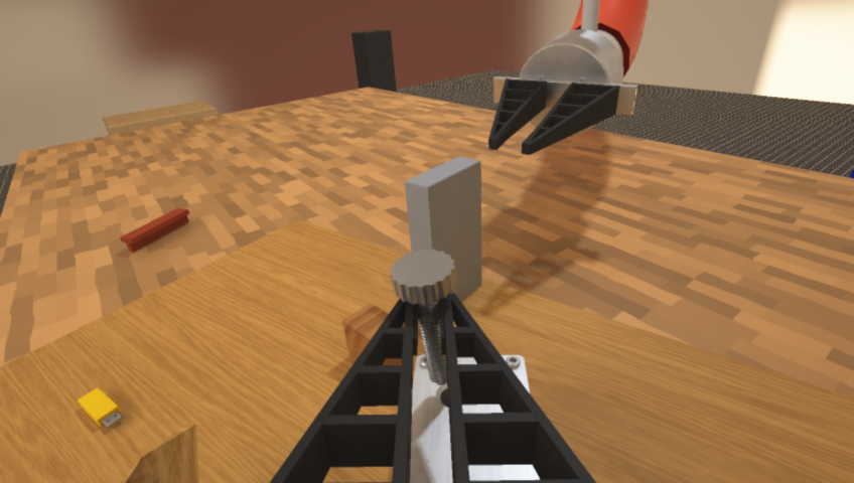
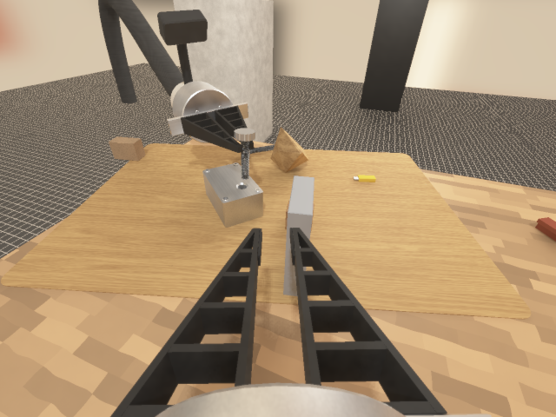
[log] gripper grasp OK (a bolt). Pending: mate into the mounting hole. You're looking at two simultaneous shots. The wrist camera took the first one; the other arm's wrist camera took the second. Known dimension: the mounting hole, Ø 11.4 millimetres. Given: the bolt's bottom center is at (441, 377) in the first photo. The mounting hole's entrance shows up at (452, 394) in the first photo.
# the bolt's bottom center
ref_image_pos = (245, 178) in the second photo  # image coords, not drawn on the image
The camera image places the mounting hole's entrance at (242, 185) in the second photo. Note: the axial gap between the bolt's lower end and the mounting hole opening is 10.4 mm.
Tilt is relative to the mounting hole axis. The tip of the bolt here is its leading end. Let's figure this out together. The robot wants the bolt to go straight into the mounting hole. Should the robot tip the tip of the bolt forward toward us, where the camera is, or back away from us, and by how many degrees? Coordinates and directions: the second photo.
Back away from us, 4 degrees.

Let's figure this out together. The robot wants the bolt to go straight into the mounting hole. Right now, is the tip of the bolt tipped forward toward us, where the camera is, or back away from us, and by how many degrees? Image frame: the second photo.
Forward toward us, 4 degrees.

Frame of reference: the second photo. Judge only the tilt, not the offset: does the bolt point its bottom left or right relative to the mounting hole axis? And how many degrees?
3° left

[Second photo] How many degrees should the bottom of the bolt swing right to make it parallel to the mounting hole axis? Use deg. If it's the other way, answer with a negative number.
3

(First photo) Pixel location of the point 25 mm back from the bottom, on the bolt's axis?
(433, 335)

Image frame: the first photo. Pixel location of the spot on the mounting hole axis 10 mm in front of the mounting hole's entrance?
(451, 378)

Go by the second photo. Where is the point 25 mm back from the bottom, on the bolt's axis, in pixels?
(245, 159)

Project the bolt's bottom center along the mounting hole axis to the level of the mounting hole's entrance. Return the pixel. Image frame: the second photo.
(245, 185)

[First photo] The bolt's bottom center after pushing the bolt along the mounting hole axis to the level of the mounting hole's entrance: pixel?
(442, 393)

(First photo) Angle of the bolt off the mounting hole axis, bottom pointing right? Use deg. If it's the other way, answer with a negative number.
4

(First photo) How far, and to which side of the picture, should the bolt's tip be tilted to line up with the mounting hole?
4° to the left
